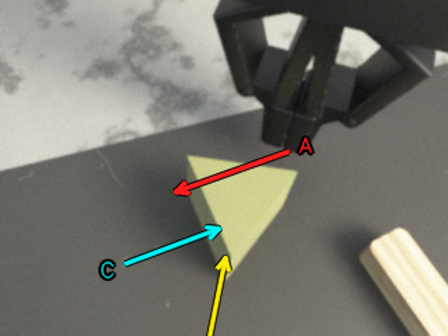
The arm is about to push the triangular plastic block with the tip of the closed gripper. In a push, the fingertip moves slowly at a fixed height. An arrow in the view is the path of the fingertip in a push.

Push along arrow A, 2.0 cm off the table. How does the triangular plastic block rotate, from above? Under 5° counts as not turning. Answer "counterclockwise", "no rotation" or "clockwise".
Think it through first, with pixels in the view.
The push goes from (287, 151) to (176, 191).
In the view, it goes mostly left.
The center of mass is at (234, 210).
The push's line passes above the center of mass.
Pushing left, above the center of mass, turns it counterclockwise.
Answer: counterclockwise
